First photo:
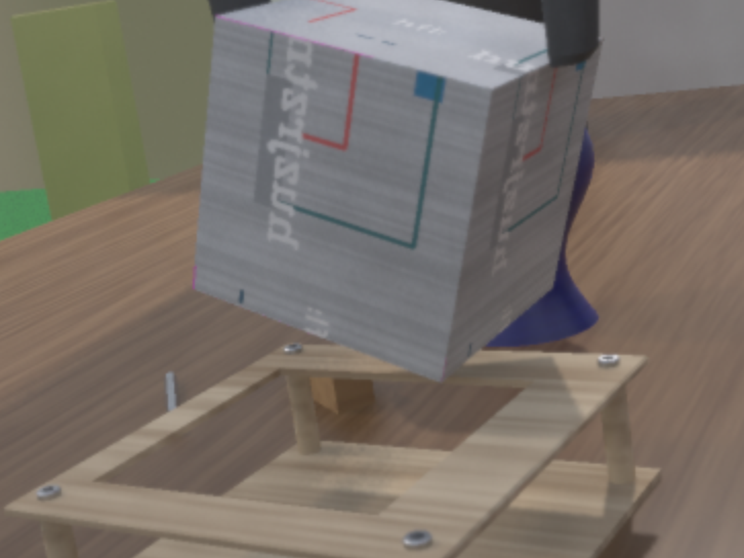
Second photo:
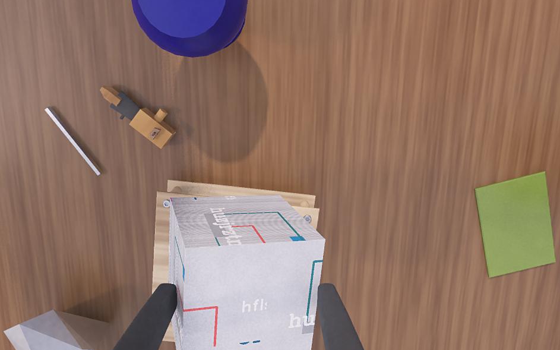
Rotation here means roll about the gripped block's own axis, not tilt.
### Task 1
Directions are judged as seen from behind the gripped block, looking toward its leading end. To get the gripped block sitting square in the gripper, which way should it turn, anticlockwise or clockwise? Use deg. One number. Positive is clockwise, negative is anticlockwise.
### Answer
-5
